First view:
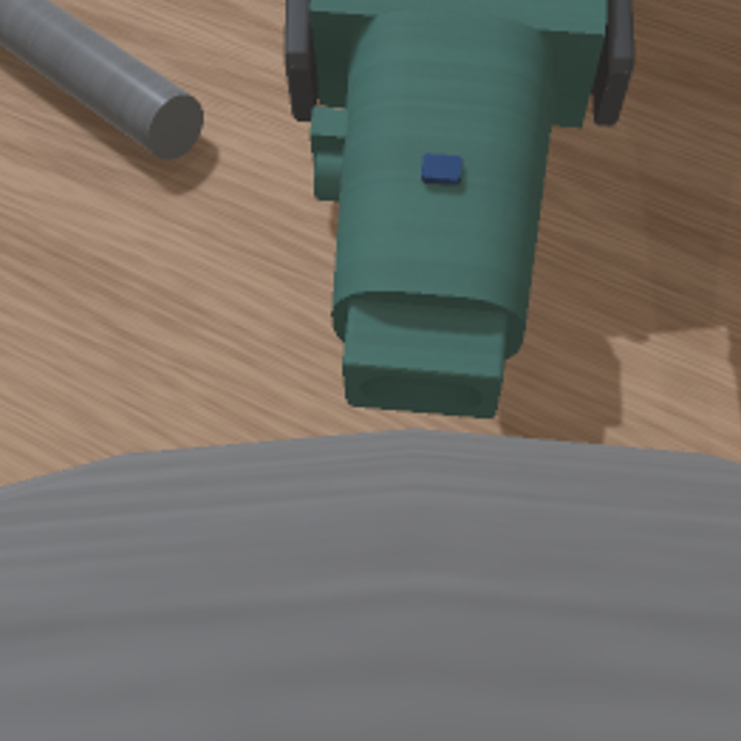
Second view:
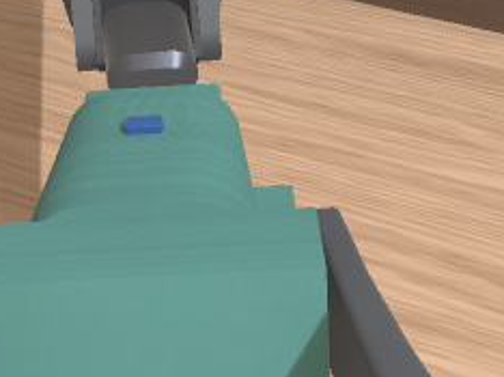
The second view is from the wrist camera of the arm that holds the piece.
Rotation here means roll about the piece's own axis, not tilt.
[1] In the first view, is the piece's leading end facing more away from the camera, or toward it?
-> Toward

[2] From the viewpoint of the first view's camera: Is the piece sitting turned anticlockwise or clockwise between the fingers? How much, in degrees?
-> 0 degrees
